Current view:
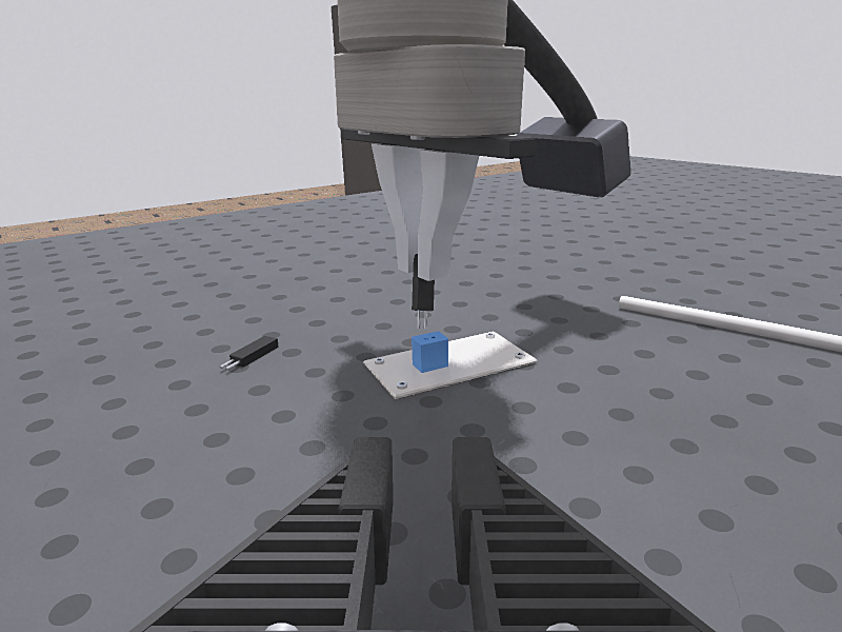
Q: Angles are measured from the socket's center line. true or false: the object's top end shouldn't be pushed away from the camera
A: true
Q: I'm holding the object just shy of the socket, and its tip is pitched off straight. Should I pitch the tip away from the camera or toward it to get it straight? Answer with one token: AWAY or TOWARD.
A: AWAY
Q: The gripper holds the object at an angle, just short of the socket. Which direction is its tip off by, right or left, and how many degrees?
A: Left, 3 degrees
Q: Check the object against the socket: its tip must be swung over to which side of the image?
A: Right
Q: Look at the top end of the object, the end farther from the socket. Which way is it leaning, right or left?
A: Right
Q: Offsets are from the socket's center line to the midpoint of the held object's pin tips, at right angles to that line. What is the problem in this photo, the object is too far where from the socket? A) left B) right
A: A
